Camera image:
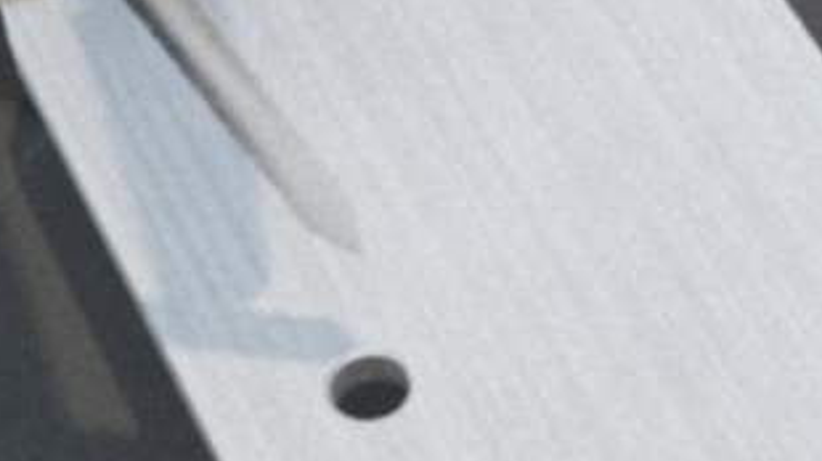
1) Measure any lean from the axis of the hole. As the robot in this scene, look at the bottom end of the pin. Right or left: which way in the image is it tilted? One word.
right
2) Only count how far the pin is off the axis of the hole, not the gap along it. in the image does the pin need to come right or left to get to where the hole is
left
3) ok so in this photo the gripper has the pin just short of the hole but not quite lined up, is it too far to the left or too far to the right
too far to the right
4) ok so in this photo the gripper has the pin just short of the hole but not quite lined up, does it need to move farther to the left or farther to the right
farther to the left
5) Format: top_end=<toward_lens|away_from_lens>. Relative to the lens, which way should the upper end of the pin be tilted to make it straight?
top_end=away_from_lens
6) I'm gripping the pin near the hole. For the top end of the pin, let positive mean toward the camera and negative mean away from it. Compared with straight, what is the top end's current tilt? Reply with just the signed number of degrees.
4
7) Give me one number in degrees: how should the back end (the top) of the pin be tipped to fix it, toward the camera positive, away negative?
-4°
